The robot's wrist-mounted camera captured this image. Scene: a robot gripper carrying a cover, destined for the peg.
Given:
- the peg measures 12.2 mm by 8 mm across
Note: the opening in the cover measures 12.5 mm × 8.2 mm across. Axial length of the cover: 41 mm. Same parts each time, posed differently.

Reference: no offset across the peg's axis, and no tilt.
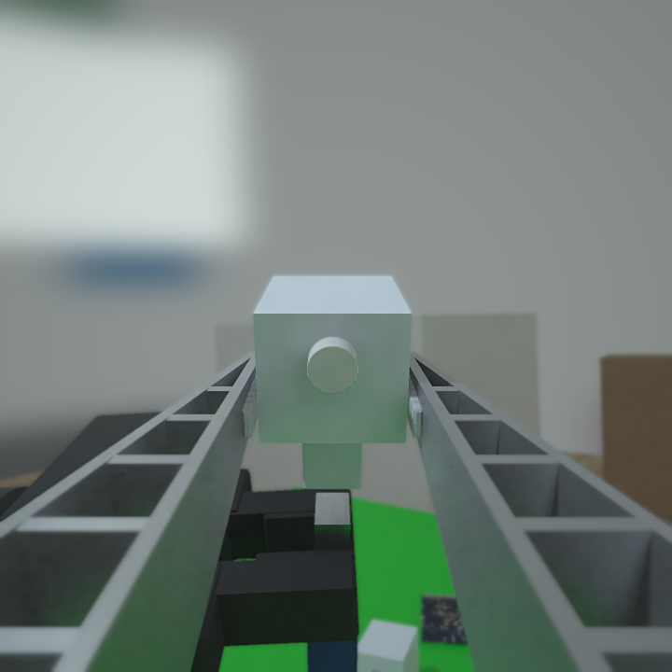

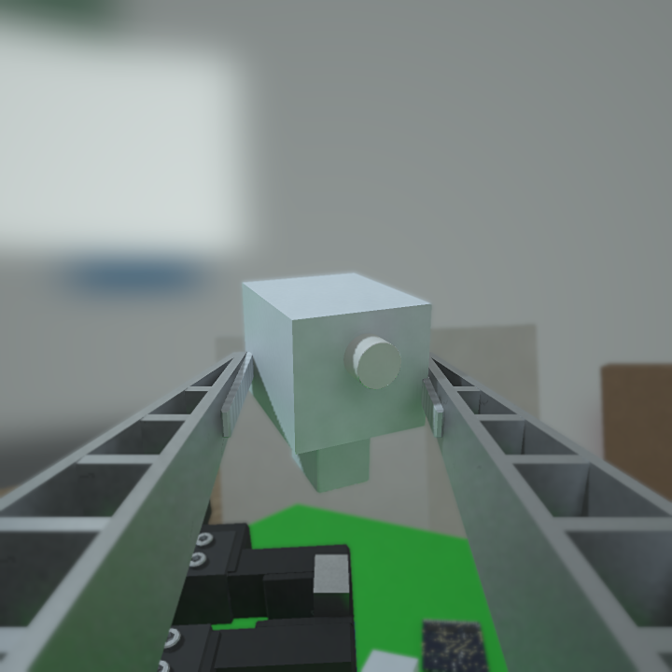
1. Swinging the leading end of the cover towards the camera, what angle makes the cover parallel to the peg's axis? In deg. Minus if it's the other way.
1

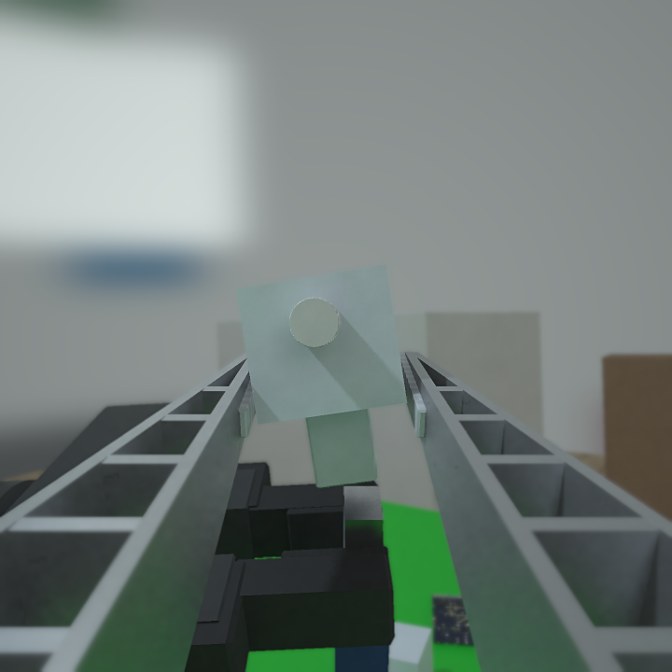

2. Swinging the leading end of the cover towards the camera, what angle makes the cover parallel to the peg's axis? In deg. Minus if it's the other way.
-16

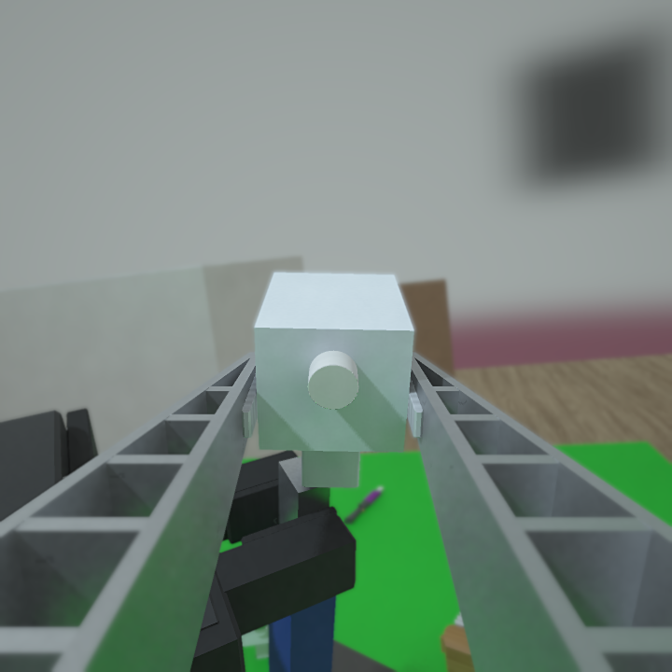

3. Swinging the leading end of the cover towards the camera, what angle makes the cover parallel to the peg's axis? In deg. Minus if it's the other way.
1

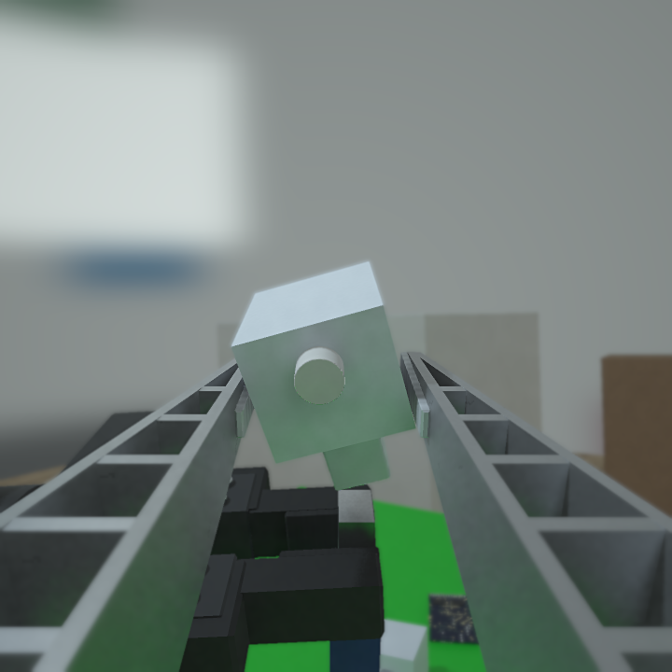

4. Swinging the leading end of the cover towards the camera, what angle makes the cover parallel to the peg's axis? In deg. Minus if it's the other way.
4

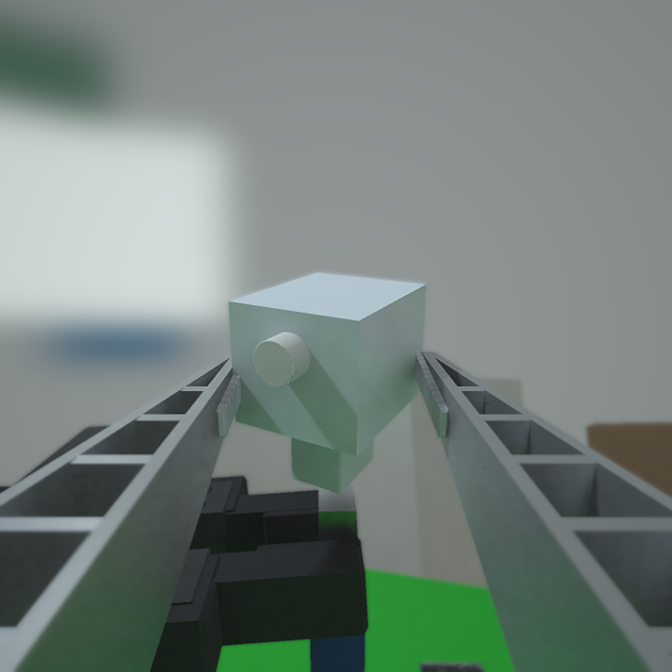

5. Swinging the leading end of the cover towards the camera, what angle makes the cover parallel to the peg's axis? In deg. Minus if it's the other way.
8

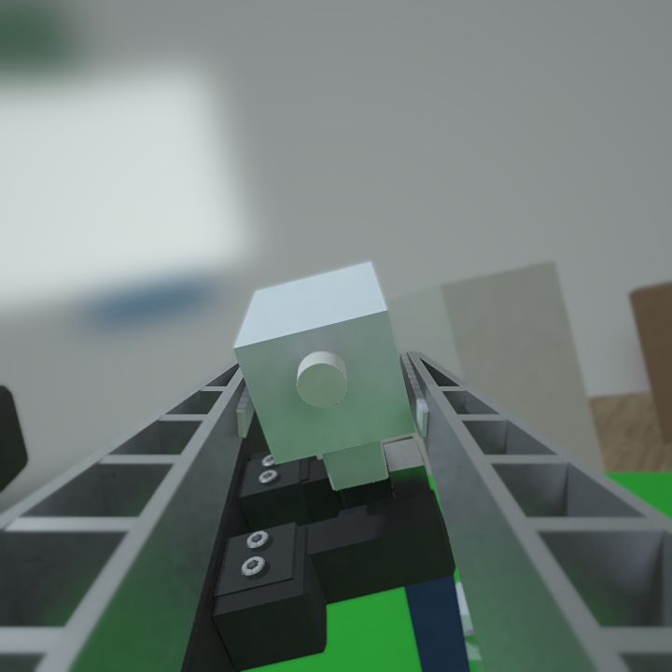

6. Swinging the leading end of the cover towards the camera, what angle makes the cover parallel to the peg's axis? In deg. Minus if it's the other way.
4

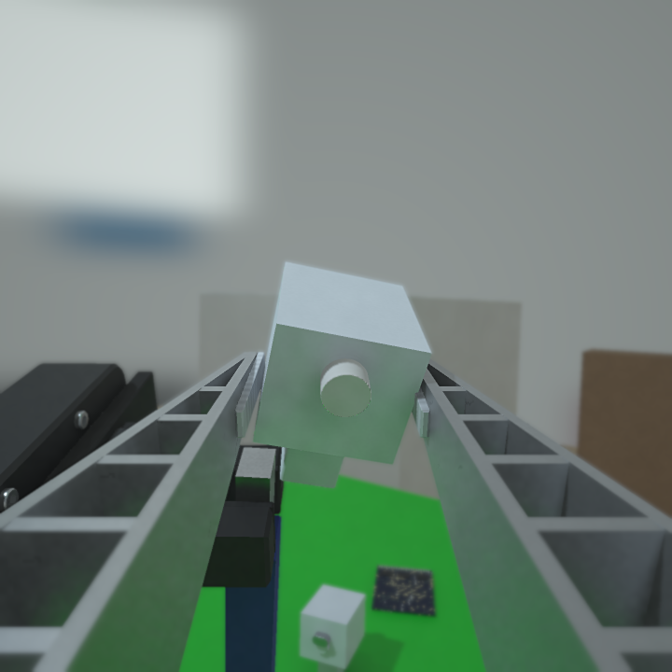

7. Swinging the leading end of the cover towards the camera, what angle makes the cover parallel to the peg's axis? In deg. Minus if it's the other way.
6
